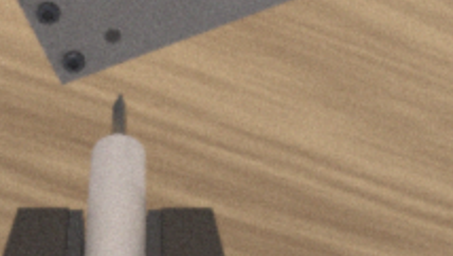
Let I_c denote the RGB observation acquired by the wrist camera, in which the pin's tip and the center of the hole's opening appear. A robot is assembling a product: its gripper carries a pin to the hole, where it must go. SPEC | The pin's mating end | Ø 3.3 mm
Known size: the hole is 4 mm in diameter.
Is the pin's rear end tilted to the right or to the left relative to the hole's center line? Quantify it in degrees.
4° left
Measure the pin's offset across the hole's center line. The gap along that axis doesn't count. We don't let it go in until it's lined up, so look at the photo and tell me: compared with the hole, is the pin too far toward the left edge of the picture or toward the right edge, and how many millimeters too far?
Toward the right edge, 1 mm
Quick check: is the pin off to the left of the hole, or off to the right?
It's off to the right.
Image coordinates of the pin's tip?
(120, 93)
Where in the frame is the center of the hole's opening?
(112, 36)
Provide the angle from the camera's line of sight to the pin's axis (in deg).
37
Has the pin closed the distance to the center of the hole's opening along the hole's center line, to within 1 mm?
No
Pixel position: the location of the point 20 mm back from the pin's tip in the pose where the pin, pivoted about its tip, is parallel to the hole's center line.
(124, 158)
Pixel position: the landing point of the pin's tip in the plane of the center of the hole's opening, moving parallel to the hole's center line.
(116, 37)
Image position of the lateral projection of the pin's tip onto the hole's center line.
(116, 93)
